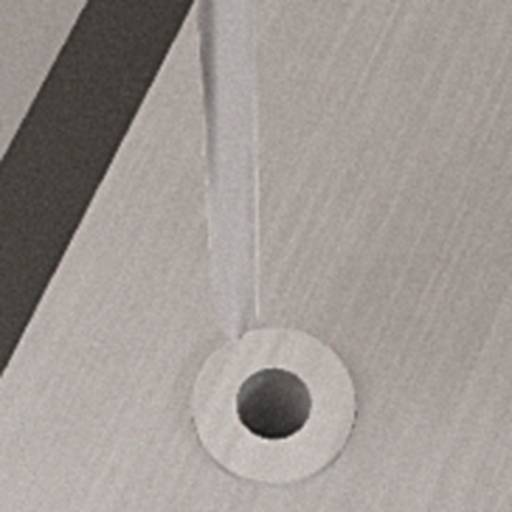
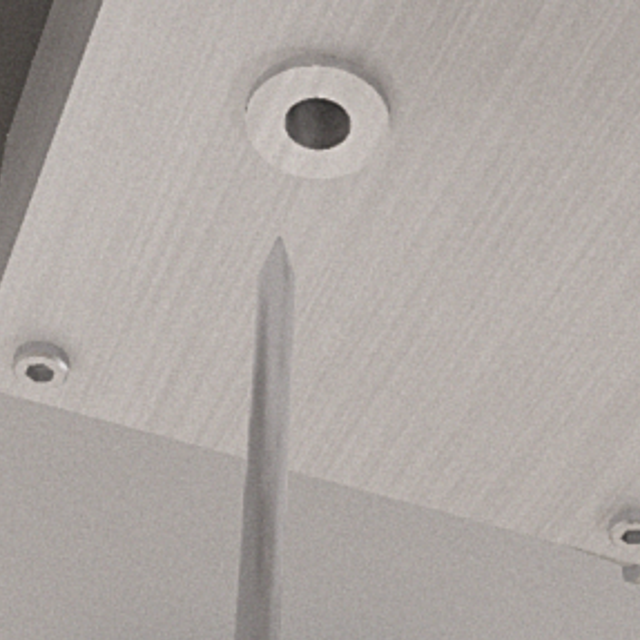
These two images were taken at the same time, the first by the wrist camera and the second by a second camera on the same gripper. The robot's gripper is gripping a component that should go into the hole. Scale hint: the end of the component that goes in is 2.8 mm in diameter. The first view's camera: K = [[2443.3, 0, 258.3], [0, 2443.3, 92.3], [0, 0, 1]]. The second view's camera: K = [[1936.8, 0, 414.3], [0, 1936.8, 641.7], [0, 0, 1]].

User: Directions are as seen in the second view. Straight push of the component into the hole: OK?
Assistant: No. Shift the component 2.4 mm to the right. Then slide it straight in.
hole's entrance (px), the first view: (273, 403)
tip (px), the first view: (235, 338)
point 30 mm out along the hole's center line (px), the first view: (276, 215)
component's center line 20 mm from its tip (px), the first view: (232, 202)
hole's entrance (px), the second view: (317, 124)
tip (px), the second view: (279, 238)
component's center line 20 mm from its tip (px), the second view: (267, 455)
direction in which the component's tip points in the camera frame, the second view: [0.00, -0.83, 0.56]
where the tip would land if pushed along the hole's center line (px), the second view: (285, 124)
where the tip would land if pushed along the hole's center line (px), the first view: (237, 404)
